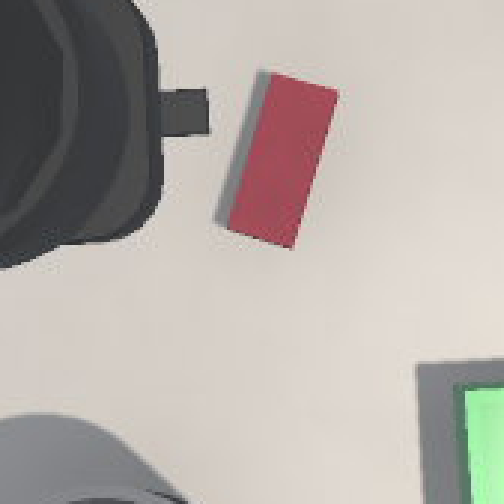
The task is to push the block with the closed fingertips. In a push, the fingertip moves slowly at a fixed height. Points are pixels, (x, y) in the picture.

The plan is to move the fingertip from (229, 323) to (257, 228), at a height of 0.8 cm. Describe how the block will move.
It slides along with almost no turn.
